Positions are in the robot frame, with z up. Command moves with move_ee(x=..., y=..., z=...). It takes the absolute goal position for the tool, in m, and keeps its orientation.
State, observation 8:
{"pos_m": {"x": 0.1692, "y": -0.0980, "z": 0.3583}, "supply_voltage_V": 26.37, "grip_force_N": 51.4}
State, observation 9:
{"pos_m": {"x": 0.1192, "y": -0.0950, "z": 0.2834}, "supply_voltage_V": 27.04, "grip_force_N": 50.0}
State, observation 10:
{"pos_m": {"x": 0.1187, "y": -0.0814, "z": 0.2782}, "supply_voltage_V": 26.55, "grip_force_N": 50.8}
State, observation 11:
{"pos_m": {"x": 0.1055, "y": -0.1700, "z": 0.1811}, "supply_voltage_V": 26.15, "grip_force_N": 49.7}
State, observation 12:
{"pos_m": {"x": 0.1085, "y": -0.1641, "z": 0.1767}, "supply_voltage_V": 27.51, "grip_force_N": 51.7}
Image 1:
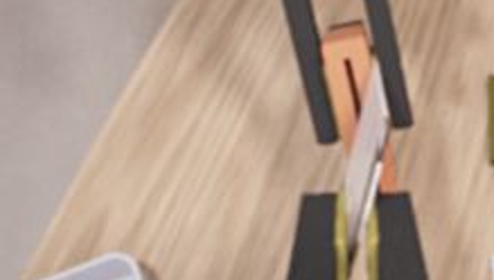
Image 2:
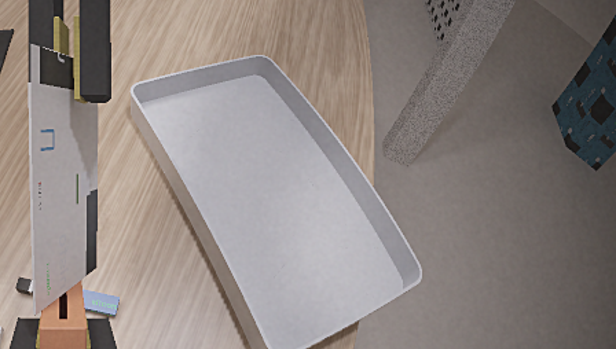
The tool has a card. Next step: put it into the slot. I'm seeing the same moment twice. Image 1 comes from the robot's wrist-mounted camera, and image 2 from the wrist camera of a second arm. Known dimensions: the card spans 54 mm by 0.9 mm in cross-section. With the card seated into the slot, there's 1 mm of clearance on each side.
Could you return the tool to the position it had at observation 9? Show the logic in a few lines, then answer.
Now at {"x": 0.1085, "y": -0.1641, "z": 0.1767}
Move by {"x": 0.0107, "y": 0.0691, "z": 0.1067}
x: 0.1085 + 0.0107 = 0.1192
y: -0.1641 + 0.0691 = -0.0950
z: 0.1767 + 0.1067 = 0.2834
So: move_ee(x=0.1192, y=-0.0950, z=0.2834)
